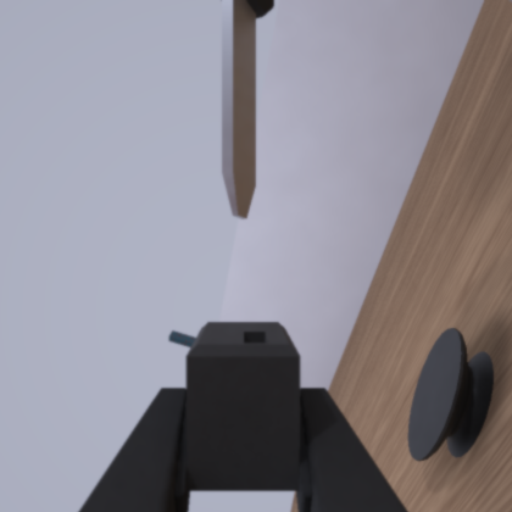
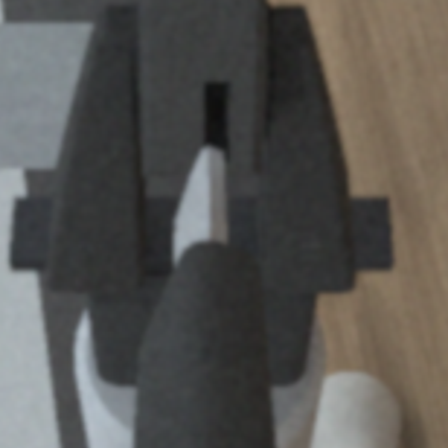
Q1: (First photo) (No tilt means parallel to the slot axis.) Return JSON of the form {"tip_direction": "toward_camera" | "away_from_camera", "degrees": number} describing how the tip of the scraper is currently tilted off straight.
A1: {"tip_direction": "toward_camera", "degrees": 5}
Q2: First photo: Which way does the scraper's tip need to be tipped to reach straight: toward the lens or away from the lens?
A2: Away from the lens, by 5°.
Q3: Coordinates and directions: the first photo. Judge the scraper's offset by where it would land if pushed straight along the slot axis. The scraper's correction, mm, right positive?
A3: 3 mm
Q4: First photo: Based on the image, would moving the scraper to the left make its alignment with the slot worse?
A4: Yes
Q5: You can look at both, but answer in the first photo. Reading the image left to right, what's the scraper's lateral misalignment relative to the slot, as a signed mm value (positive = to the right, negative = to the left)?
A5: -3 mm
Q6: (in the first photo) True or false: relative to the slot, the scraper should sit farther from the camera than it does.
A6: False
